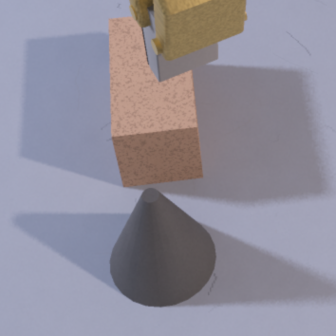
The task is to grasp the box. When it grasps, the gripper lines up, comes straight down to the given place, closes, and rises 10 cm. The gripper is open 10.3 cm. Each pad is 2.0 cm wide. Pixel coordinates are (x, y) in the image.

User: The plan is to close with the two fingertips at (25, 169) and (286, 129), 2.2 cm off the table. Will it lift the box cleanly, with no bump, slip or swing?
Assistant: Yes
